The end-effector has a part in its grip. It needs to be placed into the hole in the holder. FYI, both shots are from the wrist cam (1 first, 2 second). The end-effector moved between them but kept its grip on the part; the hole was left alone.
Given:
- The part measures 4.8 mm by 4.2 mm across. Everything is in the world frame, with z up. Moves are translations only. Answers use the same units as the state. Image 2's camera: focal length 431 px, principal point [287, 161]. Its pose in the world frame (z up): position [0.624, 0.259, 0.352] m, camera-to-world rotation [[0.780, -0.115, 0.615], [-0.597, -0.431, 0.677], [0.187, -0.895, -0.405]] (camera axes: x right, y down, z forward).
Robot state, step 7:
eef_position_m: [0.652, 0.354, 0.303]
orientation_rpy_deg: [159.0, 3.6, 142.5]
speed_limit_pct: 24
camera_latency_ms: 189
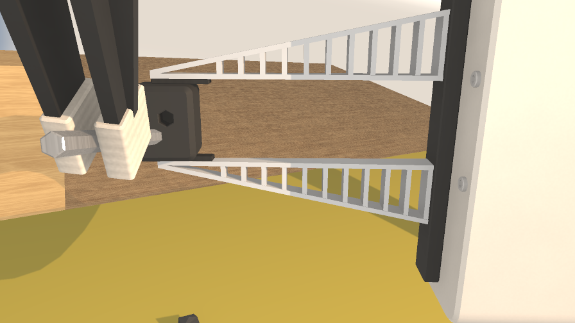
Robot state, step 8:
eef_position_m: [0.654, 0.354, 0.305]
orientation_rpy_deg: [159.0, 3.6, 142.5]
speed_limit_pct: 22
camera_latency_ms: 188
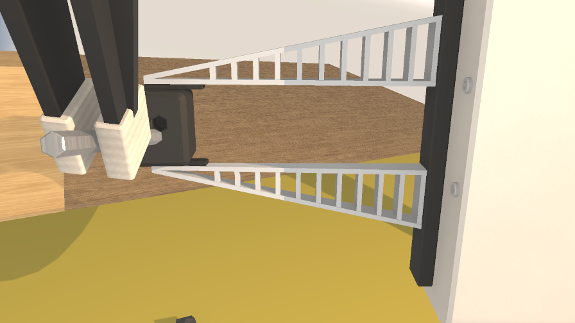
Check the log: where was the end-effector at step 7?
[0.652, 0.354, 0.303]

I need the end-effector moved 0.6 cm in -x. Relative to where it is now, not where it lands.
[-0.006, 0.000, 0.000]

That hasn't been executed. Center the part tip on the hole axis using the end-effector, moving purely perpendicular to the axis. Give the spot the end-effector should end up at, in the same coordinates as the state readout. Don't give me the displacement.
[0.653, 0.355, 0.307]
